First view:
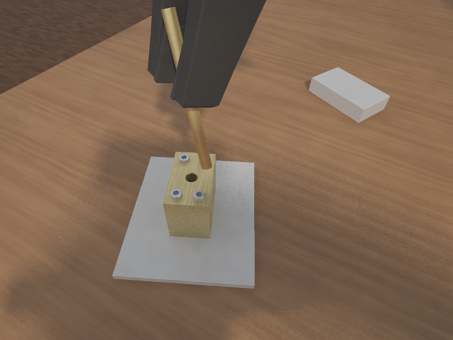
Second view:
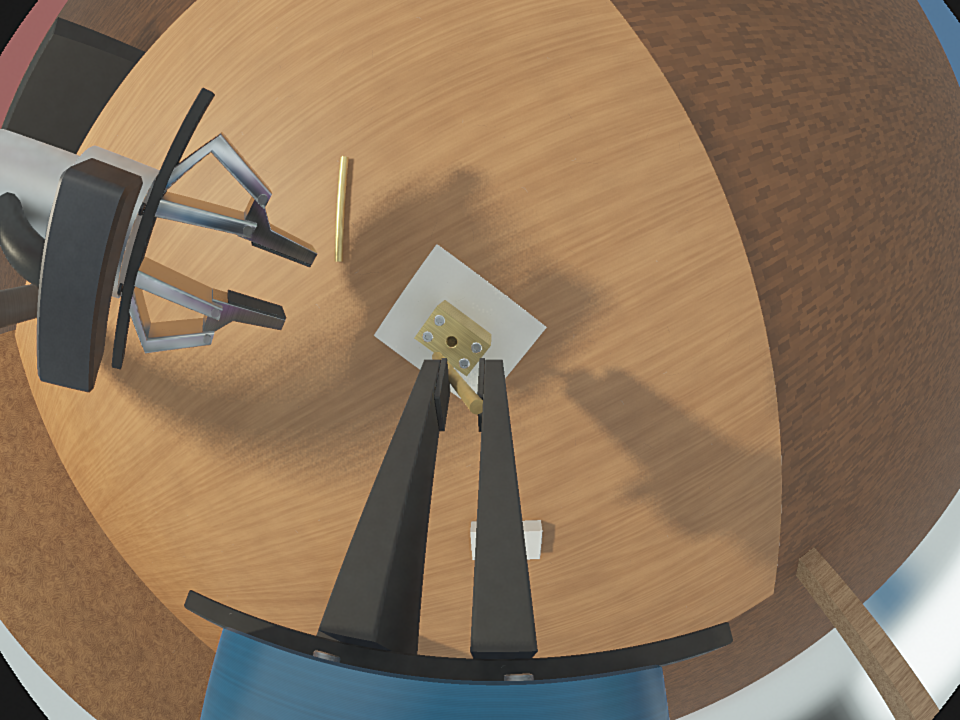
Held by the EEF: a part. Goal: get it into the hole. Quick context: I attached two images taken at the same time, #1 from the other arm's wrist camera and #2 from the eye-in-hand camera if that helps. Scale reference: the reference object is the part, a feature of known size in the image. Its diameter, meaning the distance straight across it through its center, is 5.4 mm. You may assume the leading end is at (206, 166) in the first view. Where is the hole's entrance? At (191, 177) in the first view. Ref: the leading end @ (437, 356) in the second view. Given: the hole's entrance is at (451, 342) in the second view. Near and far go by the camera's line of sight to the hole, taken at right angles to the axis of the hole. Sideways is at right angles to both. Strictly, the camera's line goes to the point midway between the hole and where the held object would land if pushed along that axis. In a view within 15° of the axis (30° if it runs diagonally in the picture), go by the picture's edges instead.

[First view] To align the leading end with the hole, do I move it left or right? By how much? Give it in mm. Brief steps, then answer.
Leading end at (206, 166), hole at (191, 177)
Gap along the axis ≈ 10.2 mm
Pushed straight in, it lands at (207, 180)
Its miss has a component of 15.4 px right
Scale that way ≈ 2.01 px/mm
Offset = 15.4 / 2.01 = 7.7 mm
=> Left, 7.7 mm
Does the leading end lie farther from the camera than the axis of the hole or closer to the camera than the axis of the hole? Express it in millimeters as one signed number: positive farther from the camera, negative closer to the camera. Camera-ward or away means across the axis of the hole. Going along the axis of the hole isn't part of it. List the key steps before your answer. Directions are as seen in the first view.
The first view: leading end at (206, 166), hole at (191, 177)
The second view: leading end at (437, 356), hole at (451, 342)
Let g be the gap along the axis, d the offset away from the first view's camera, and s the offset to the right in the first view
s ≈ 7.6 mm
In the first view it looks 4.2 mm out along the axis: 0.66 g + 0.75 d - 0.03 s = 4.2
In the second view it looks -2.9 mm across the axis (right is positive): 1.0 d + 0.02 s = -2.9
Solving: g = 10.2 mm, d = -3.1 mm
=> -3.1
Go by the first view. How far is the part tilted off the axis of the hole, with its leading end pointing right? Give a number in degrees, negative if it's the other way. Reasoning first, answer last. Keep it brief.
Leading end at (206, 166)
50 mm back along its center line: (180, 57)
If it were straight, that would be at (203, 69)
The difference has a component of 22.6 px left
At about 2.71 px/mm, that's 22.6 / 2.71 = 8.3 mm
Its tail end leans asin(8.3 / 50) = 10° that way, so its leading end points right
=> 10
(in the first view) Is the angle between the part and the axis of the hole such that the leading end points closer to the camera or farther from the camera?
Closer
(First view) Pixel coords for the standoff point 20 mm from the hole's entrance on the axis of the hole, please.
(188, 148)
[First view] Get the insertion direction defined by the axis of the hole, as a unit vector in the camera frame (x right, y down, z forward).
[-0.02, 0.68, 0.73]
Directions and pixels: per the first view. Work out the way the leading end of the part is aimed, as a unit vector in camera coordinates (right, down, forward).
[0.18, 0.85, 0.50]
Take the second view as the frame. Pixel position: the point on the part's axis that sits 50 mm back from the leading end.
(463, 389)
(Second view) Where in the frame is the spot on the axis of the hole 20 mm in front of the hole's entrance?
(446, 351)
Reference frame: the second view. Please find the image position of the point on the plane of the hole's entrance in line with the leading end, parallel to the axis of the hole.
(440, 351)
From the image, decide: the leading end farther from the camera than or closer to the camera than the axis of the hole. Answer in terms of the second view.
Farther
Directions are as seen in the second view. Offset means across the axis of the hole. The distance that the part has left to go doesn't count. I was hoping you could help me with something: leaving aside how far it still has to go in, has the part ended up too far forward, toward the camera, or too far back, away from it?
back
